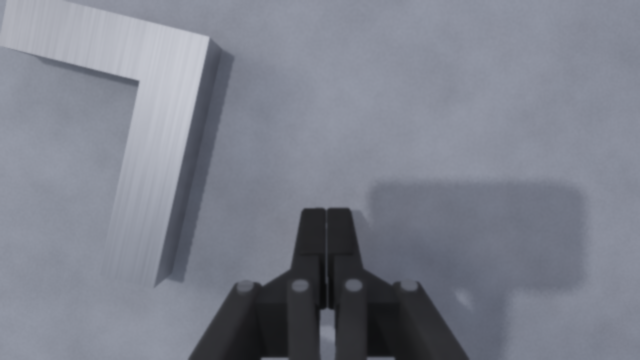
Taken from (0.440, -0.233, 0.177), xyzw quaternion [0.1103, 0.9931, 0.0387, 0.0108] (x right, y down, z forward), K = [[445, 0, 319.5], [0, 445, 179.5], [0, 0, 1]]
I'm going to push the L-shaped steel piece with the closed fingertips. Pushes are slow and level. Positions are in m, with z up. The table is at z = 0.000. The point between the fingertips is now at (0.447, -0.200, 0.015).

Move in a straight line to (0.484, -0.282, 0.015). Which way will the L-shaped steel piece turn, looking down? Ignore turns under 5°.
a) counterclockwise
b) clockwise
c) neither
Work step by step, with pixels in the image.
The push goes from (326, 235) to (174, 38).
In the image, it goes mostly up.
The center of mass is at (137, 116). Projected to the push's height, it's at (131, 115).
The push's line passes right of the center of mass.
Pushing up, right of the center of mass, turns it counterclockwise.
Answer: a
